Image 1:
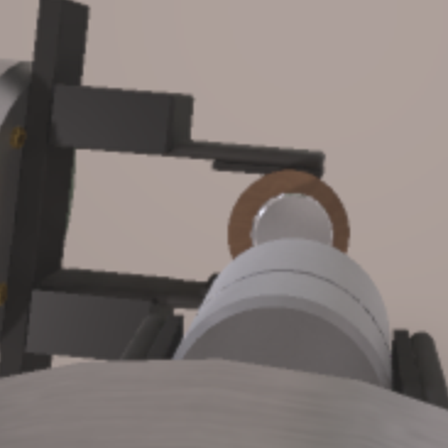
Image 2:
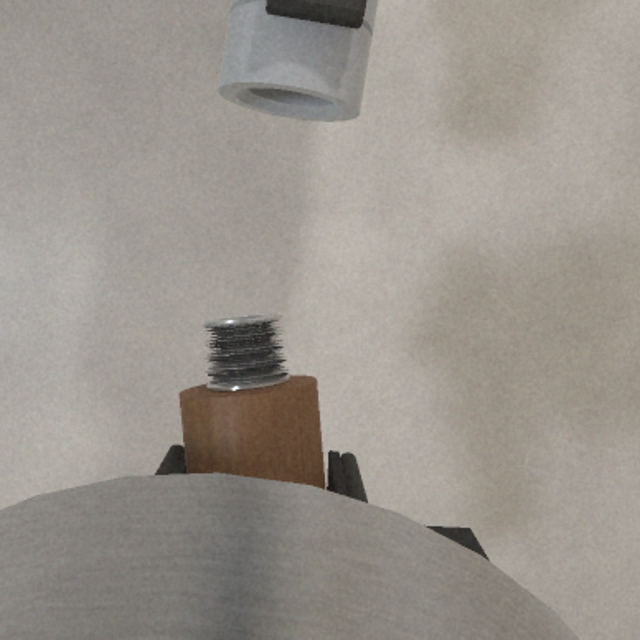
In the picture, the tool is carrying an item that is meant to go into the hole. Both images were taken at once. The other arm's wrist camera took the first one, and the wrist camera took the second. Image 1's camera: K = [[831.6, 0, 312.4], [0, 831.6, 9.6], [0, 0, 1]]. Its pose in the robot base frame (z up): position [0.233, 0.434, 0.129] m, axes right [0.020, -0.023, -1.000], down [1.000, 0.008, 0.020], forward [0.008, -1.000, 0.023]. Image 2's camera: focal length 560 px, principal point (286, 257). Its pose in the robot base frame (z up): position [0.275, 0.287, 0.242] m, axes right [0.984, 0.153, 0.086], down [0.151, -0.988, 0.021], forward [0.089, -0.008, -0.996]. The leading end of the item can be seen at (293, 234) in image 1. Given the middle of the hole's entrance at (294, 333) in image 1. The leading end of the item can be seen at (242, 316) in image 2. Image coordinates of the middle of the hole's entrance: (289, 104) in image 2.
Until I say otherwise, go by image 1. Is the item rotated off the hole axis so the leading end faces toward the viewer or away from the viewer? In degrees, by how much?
toward, 16 degrees
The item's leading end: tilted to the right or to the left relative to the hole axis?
right
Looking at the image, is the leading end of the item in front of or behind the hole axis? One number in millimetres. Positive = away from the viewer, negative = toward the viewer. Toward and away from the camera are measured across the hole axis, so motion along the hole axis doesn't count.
-1.5
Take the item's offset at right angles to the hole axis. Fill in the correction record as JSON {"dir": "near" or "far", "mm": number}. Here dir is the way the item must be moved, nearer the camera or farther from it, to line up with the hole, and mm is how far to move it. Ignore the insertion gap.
{"dir": "far", "mm": 1.5}
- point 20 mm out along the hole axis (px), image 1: (304, 285)
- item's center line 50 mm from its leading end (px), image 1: (279, 228)
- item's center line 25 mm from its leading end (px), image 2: (254, 452)
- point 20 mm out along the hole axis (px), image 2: (272, 207)
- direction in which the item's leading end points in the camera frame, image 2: [-0.10, -0.99, 0.09]
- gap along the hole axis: 41.2 mm
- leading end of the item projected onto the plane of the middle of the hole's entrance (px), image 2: (276, 97)
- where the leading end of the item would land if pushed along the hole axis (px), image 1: (268, 314)
